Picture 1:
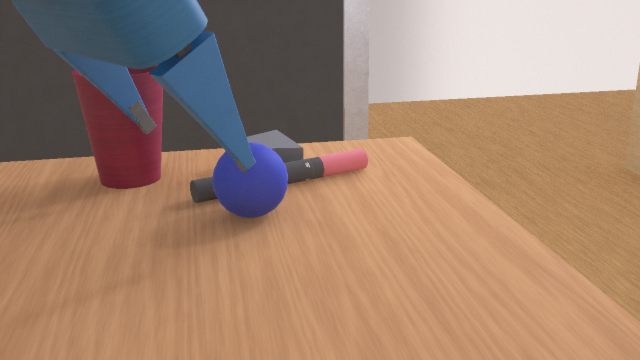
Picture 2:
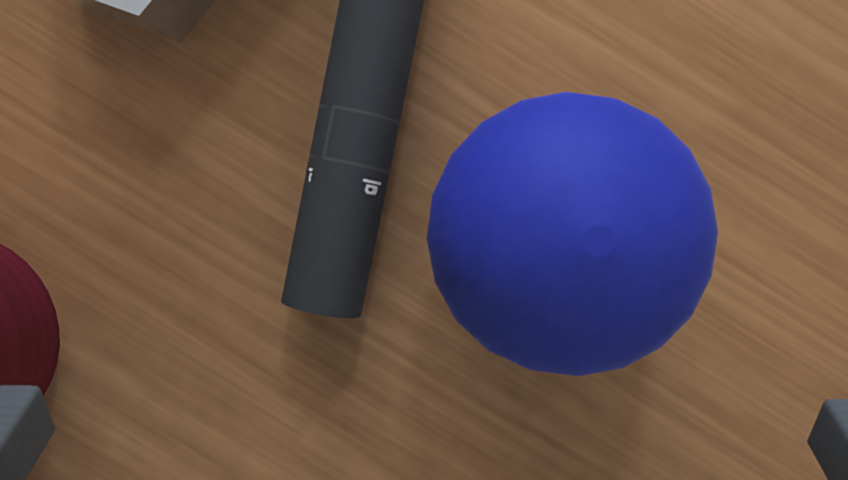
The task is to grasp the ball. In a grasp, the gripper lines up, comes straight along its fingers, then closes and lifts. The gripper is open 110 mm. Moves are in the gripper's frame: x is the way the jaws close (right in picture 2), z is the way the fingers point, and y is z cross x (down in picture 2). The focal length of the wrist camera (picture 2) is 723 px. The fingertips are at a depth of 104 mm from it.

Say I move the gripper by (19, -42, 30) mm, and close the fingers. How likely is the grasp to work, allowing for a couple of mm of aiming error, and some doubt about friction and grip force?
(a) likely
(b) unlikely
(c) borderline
b
